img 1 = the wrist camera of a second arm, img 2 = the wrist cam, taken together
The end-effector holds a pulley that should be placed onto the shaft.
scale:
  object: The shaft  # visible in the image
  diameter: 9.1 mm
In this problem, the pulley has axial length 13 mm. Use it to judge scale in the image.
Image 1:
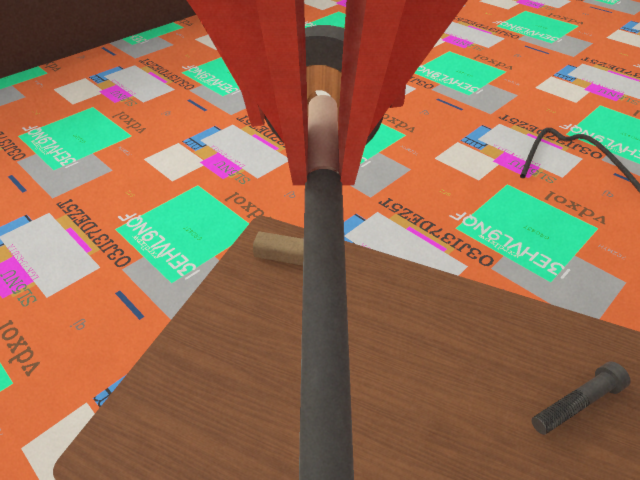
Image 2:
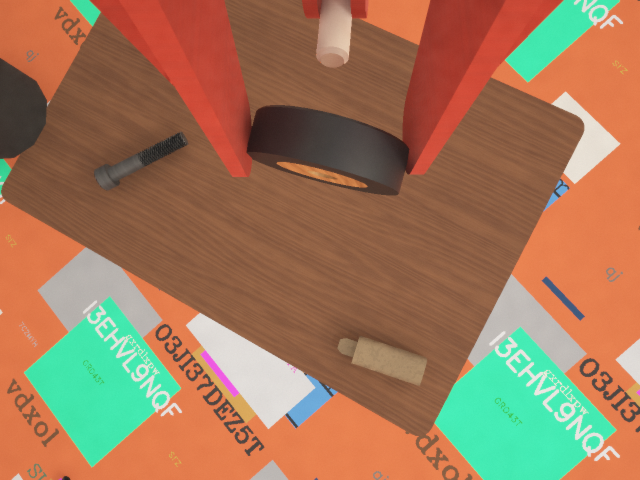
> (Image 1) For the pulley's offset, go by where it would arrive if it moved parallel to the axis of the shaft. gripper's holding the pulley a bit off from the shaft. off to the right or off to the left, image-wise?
to the left
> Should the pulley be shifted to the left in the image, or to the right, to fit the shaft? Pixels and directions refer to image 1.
It should be shifted to the right.
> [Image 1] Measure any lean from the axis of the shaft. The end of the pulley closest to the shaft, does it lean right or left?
It leans left.
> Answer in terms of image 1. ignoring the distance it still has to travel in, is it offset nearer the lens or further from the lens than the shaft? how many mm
further from the lens, 11.8 mm
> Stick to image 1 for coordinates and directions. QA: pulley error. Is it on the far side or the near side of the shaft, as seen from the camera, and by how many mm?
Far side, 11.8 mm
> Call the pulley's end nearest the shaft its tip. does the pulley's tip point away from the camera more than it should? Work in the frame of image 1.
no
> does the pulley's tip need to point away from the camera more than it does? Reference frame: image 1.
yes
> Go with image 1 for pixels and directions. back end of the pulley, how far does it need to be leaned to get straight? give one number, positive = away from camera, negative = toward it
-15°
